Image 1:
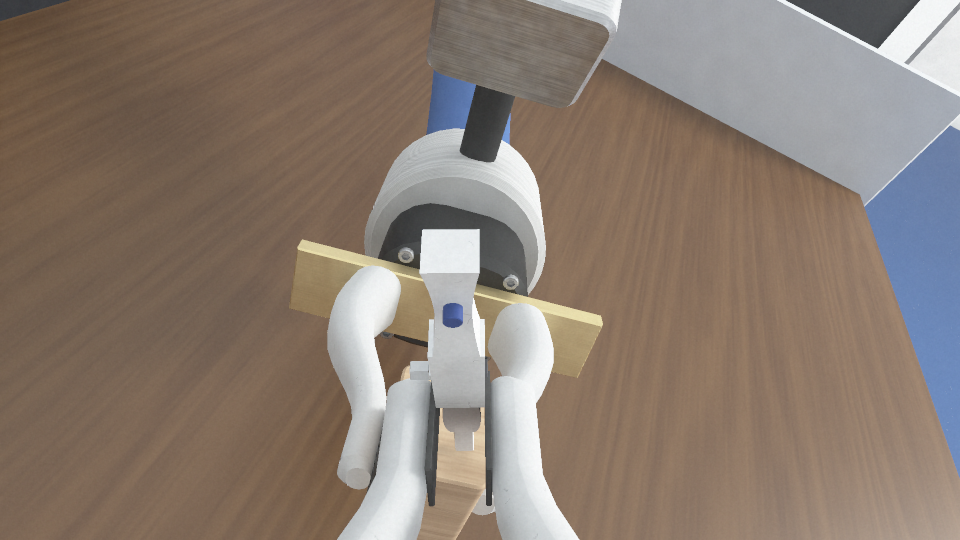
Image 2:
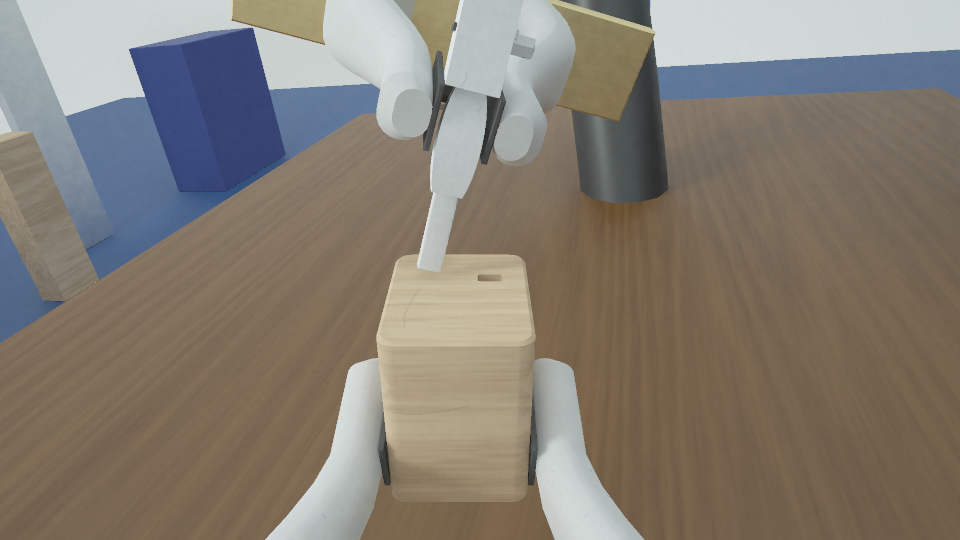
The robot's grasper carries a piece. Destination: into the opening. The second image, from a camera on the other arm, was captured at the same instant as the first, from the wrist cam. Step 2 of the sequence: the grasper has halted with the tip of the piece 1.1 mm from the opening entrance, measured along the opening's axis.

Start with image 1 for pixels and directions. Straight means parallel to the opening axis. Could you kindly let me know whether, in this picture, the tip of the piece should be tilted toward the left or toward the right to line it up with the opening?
The tip should be tilted toward the left.
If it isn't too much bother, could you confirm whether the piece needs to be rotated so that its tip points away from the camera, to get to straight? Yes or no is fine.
No
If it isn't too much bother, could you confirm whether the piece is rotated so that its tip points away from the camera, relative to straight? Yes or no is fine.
Yes
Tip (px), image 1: (464, 446)
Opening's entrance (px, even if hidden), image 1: (417, 435)
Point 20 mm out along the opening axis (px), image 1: (438, 378)
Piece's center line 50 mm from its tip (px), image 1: (455, 321)
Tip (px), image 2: (428, 268)
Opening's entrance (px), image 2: (490, 277)
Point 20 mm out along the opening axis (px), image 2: (491, 153)
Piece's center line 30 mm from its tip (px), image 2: (474, 73)
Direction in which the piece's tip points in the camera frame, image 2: [-0.24, 0.94, 0.26]
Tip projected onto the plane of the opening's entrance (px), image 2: (429, 275)
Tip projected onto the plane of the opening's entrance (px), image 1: (463, 449)
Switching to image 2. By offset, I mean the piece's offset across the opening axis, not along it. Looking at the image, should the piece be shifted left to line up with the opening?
No
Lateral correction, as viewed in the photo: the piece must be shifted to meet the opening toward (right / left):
Right
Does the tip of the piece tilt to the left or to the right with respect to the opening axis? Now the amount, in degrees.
Left, 14 degrees
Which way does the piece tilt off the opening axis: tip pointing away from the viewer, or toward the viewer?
Toward
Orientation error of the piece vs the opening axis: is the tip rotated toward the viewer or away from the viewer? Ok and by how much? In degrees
Toward, 13 degrees
